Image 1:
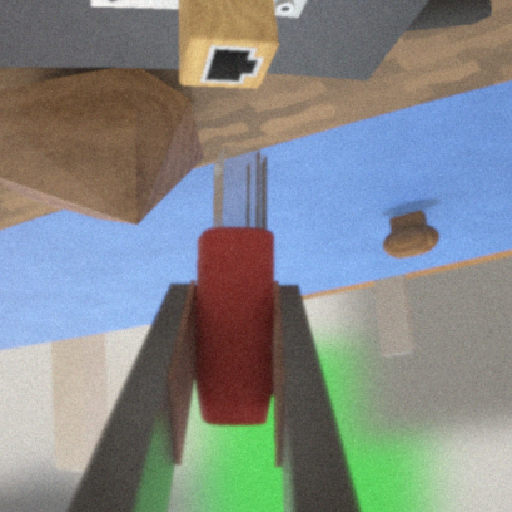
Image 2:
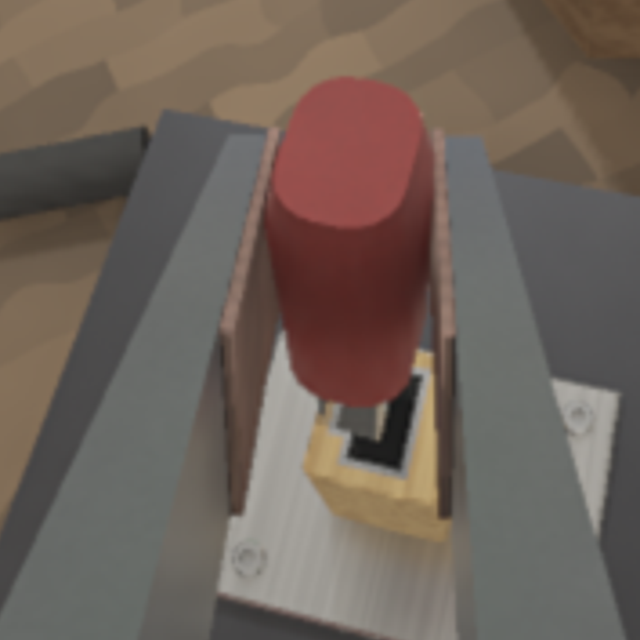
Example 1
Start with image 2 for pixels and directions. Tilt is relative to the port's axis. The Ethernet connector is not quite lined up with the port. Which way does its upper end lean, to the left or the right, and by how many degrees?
To the right, 5°
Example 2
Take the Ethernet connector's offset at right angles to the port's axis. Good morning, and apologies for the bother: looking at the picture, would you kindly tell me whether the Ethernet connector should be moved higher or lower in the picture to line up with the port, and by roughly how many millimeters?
Higher, by 1.7 mm
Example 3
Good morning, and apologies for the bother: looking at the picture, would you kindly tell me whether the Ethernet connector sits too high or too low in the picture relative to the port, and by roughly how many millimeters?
Too low, by 1.7 mm
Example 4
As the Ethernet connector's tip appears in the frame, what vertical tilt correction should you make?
Tip tilted up
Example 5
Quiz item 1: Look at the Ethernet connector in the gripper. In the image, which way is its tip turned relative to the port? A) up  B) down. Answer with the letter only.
B
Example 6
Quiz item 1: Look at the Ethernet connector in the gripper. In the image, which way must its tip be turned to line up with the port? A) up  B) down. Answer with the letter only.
A
